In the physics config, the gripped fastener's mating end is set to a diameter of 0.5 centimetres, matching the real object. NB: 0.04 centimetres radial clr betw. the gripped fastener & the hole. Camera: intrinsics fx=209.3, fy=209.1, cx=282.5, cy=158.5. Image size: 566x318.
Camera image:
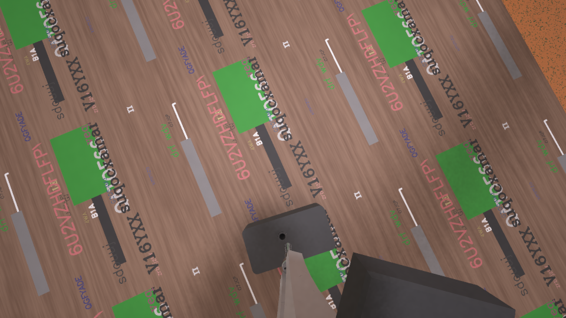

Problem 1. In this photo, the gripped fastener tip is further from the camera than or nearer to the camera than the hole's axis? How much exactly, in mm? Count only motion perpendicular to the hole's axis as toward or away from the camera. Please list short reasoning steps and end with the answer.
Tip at (287, 245), hole at (282, 236)
Gap along the axis ≈ 28.9 mm
Pushed straight in, it lands at (286, 235)
Its miss has a component of 0.7 px nearer to the camera
Scale that way ≈ 1.11 px/mm
Offset = 0.7 / 1.11 = 0.6 mm
=> Nearer, 0.6 mm
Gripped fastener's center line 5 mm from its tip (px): (288, 248)
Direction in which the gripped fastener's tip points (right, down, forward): [0.00, 0.00, 1.00]
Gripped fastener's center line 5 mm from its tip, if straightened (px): (288, 247)
